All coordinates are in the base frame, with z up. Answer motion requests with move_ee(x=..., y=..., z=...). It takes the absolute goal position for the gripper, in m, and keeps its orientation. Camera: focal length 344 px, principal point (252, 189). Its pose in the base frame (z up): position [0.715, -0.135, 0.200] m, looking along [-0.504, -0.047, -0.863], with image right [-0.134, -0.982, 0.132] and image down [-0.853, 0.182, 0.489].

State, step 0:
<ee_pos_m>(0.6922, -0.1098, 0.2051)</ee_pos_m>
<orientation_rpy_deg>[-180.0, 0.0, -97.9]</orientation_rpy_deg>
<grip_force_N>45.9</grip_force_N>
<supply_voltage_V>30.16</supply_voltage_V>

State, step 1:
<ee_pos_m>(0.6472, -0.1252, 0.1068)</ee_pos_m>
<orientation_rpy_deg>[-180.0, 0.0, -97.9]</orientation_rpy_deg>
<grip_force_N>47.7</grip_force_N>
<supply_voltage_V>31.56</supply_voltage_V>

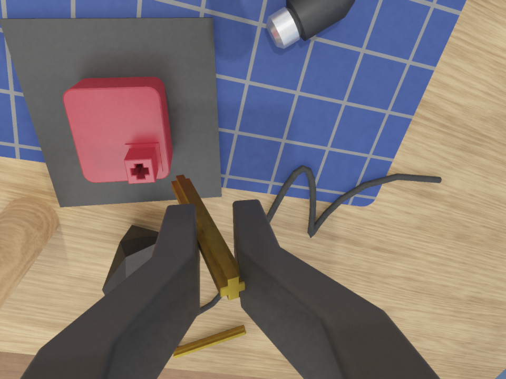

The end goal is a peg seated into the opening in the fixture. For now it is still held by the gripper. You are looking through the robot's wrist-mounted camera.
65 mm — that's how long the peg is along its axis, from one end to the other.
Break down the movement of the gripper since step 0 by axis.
(-0.0450, -0.0154, -0.0983)

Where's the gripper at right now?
(0.6472, -0.1252, 0.1068)

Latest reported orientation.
[-180.0, 0.0, -97.9]
